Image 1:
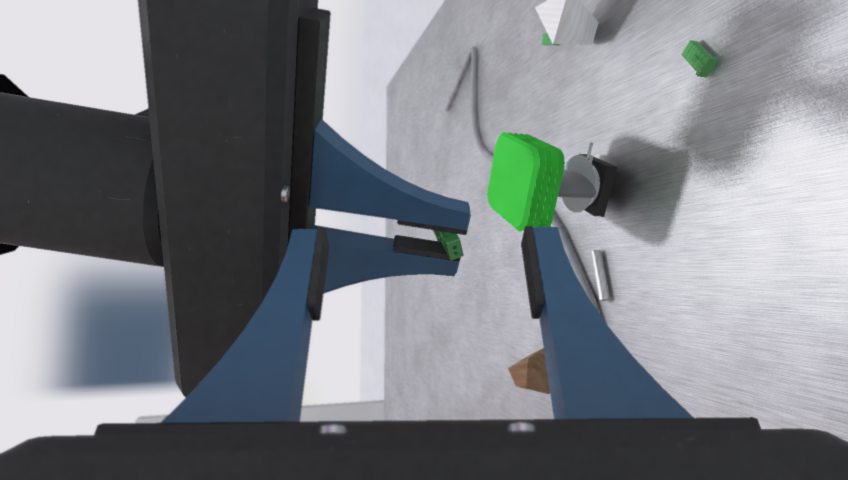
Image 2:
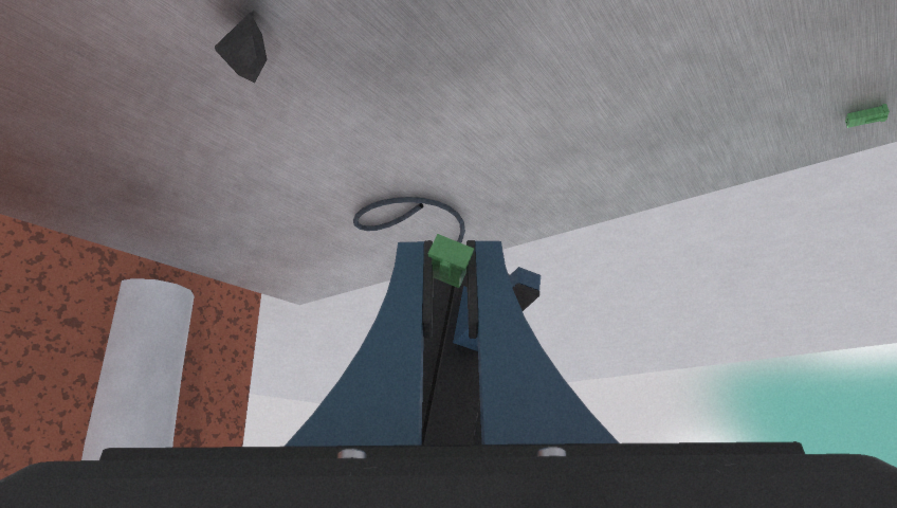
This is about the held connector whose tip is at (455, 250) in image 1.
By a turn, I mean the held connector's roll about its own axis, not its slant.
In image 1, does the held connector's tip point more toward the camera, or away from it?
Toward
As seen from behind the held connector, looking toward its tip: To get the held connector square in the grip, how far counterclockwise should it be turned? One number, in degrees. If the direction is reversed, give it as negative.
24
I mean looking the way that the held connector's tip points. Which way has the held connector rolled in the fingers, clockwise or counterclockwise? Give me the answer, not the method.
Clockwise
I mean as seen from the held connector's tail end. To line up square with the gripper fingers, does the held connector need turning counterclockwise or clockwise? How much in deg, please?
Counterclockwise, 24 degrees
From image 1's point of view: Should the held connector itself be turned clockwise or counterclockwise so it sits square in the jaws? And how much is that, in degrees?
Clockwise, 24 degrees
